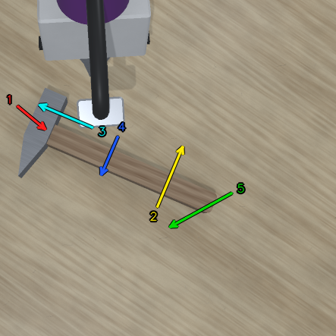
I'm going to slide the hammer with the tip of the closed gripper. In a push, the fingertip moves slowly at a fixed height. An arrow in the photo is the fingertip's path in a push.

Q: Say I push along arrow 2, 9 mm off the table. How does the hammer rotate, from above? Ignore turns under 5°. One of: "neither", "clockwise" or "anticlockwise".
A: anticlockwise

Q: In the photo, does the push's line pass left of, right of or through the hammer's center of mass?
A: Right of it

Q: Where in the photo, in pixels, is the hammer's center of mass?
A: (52, 132)

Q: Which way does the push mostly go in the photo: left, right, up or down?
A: up

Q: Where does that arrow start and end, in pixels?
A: From (157, 206) to (182, 147)
